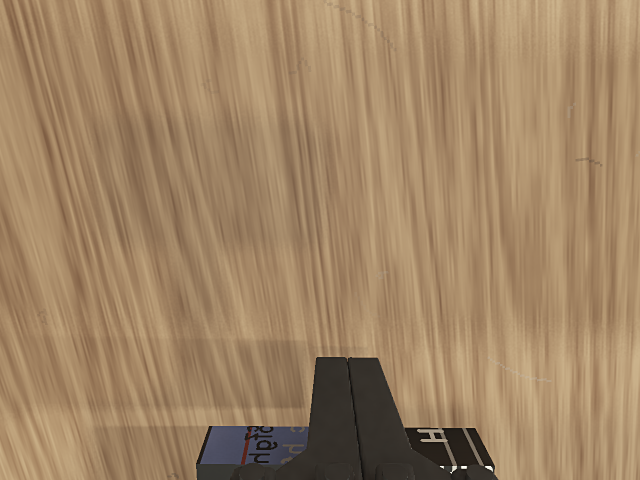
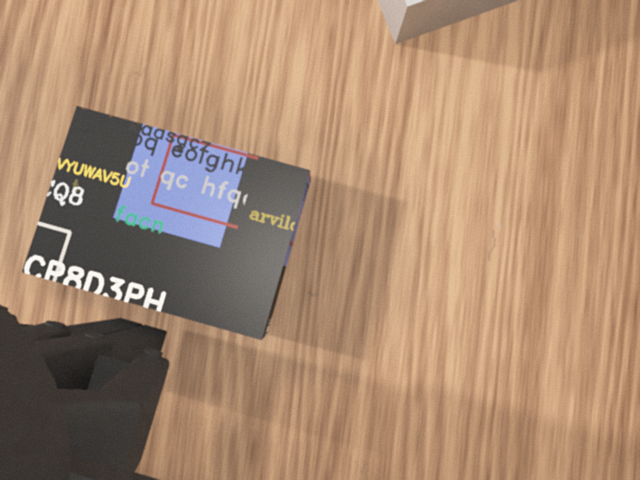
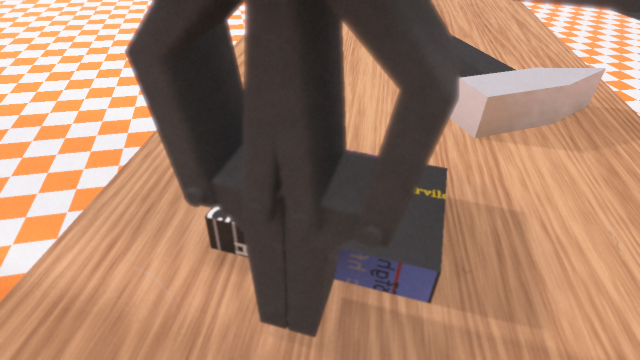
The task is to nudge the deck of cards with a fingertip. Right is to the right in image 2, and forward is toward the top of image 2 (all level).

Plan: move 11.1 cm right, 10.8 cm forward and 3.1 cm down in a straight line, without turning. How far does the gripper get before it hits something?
About 0.9 cm
